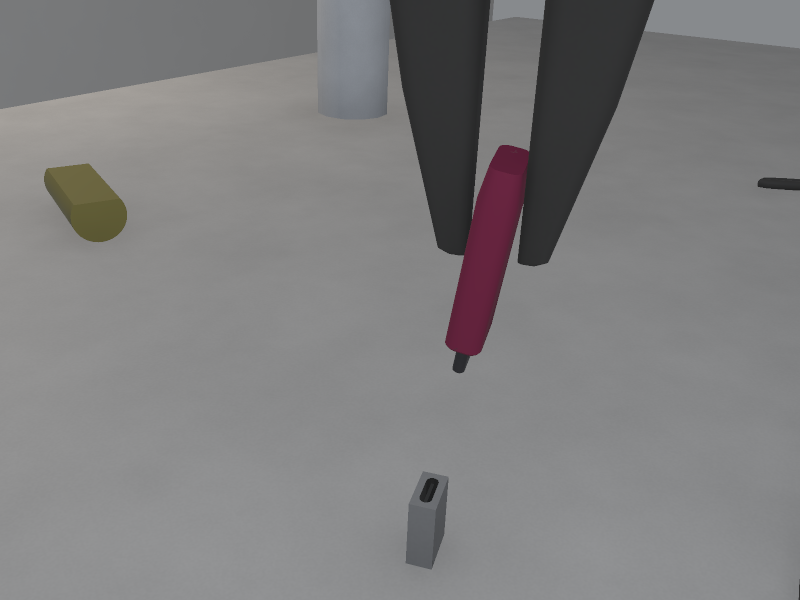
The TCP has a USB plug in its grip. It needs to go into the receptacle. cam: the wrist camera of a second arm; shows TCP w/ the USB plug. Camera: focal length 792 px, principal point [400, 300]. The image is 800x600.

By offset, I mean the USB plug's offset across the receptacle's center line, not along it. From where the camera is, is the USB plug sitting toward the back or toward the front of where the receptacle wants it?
front
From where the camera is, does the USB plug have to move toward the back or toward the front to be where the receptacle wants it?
back
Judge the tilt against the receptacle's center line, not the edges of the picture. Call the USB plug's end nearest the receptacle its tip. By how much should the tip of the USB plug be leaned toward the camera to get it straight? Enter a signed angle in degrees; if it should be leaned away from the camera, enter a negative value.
9.0°
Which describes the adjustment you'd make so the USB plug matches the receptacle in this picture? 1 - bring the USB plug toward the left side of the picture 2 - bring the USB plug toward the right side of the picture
1
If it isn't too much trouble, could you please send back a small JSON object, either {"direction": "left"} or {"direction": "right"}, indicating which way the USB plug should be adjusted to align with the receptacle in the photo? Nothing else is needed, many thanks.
{"direction": "left"}
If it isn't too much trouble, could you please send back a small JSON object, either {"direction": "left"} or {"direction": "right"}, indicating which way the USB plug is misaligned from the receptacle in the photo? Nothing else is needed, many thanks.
{"direction": "right"}
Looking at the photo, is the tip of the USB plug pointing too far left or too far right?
It's pointing too far left.
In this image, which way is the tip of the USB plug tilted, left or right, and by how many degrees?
Left, 6.9 degrees
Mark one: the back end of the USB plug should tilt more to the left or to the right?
left
